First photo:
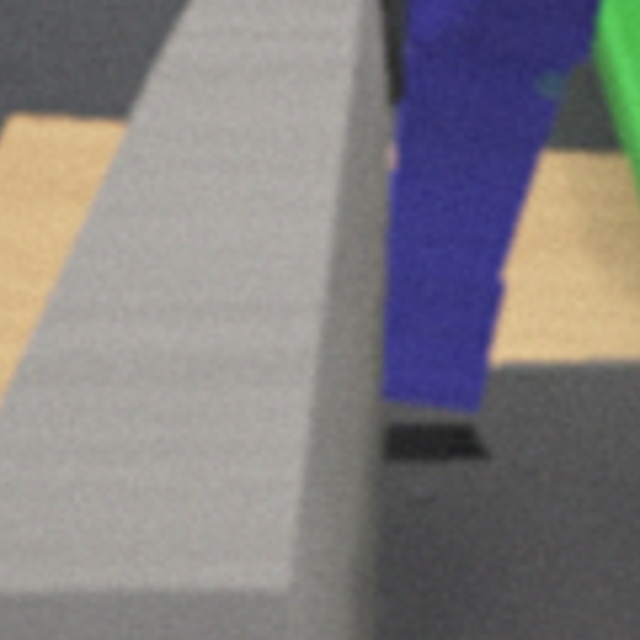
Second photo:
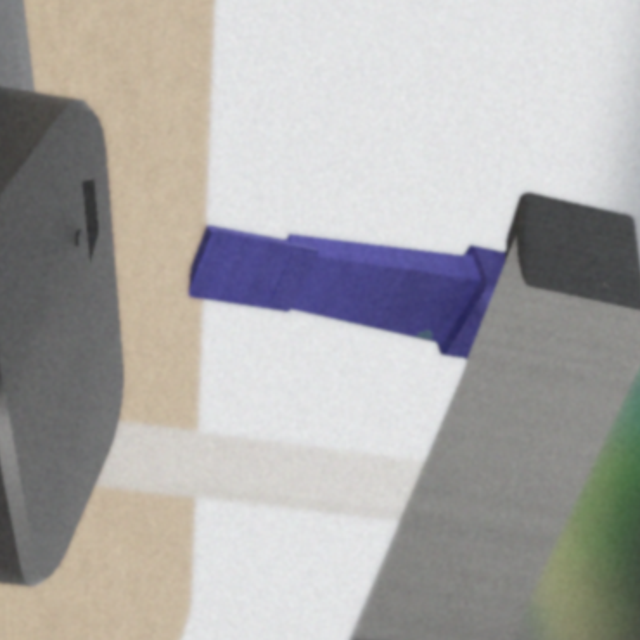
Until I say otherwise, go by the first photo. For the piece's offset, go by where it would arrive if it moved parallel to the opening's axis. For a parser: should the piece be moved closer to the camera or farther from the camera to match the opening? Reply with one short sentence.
It should be moved farther from the camera.
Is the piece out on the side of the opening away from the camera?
No
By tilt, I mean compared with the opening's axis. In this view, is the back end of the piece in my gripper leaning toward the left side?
No
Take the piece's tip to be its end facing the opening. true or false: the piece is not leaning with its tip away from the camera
true
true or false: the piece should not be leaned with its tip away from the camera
false
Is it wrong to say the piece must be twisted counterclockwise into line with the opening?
Yes
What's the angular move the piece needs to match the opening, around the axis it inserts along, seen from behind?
3 degrees clockwise
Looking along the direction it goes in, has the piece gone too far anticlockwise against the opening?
Yes
